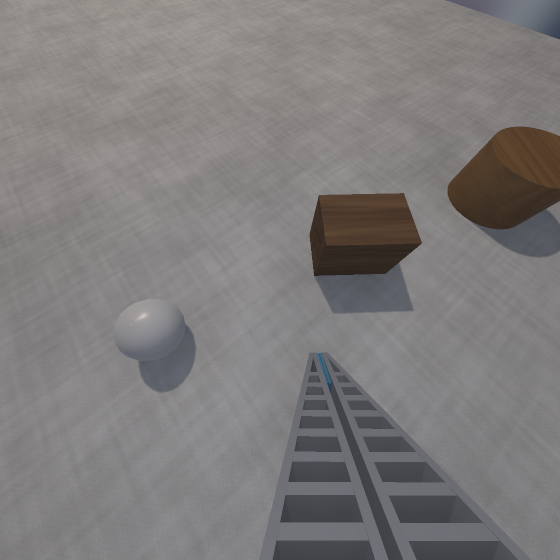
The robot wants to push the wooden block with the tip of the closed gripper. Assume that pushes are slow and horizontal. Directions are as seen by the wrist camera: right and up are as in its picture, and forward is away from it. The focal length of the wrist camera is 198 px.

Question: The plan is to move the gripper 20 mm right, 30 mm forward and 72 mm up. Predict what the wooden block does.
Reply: It slides, and turns clockwise by about 20° (seen from above).

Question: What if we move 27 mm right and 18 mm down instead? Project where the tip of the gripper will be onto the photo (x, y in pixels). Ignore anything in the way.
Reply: (363, 392)

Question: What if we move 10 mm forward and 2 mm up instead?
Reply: (315, 351)
